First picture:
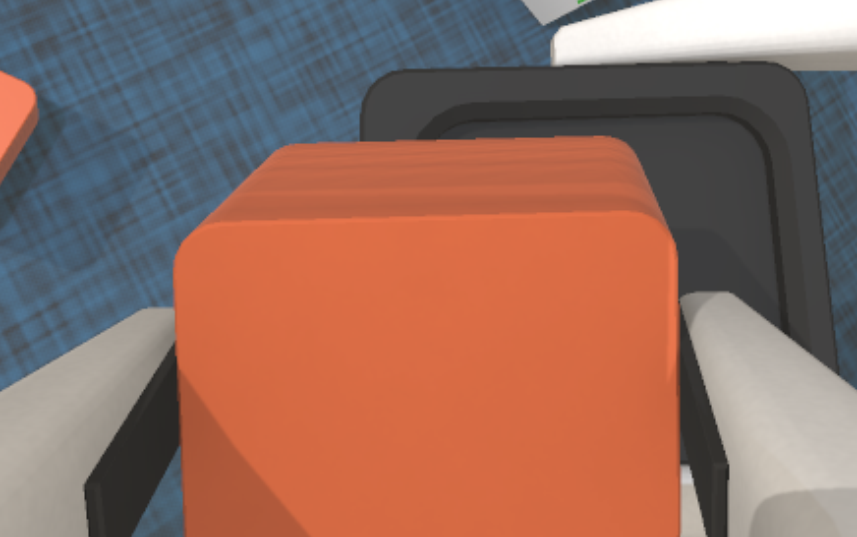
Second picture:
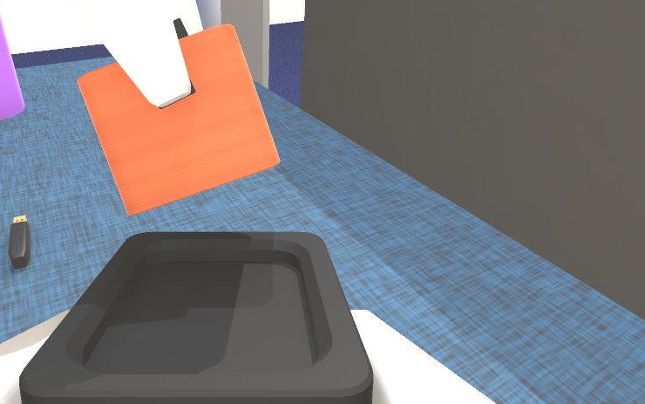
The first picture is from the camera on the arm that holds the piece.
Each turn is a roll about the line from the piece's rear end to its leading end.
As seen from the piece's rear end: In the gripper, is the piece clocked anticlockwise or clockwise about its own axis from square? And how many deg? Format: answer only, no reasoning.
0 degrees
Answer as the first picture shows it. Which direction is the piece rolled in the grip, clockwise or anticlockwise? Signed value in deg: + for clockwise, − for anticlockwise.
0
